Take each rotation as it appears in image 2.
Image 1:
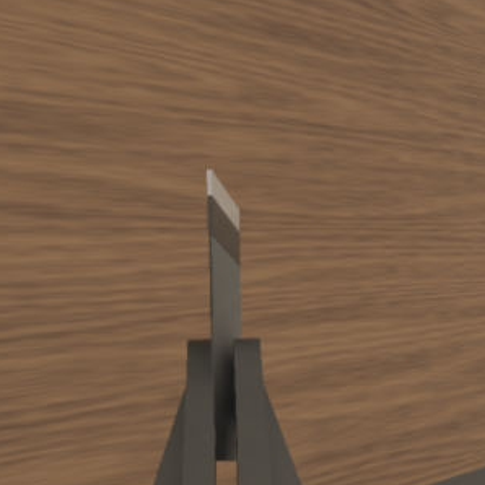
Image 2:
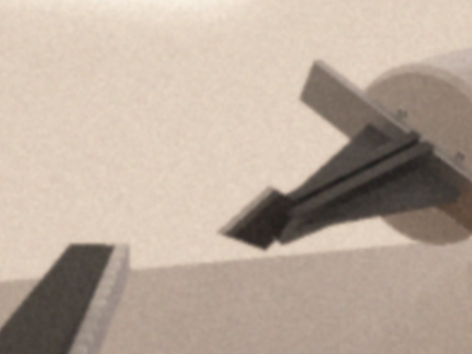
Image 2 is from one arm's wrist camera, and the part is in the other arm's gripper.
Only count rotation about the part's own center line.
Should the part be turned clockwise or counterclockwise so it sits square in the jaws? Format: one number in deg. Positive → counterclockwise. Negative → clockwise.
11
